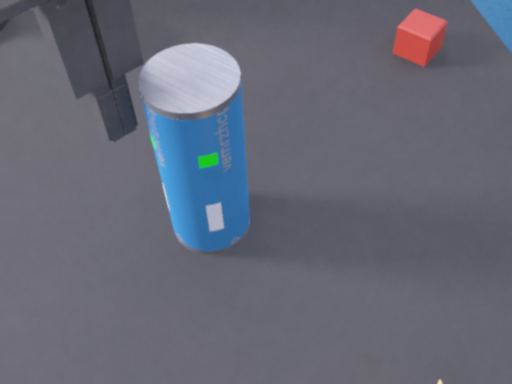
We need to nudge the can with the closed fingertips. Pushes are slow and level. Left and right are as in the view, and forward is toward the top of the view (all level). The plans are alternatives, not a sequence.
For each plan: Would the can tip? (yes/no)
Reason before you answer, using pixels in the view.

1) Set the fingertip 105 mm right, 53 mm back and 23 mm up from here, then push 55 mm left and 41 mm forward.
Center of mass: [202, 159]
Path: [300, 170] to [197, 114]
The push is 108 mm up, and the edge of the base is 26 mm past the center of mass.
Tipping takes table friction over about 0.2, and most tables have more.
Answer: yes

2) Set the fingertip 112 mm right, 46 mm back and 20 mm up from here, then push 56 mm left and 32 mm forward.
Center of mass: [202, 159]
Path: [312, 164] to [208, 121]
The push is 104 mm up, and the edge of the base is 26 mm past the center of mass.
Tipping takes table friction over about 0.2, and most tables have more.
Answer: yes
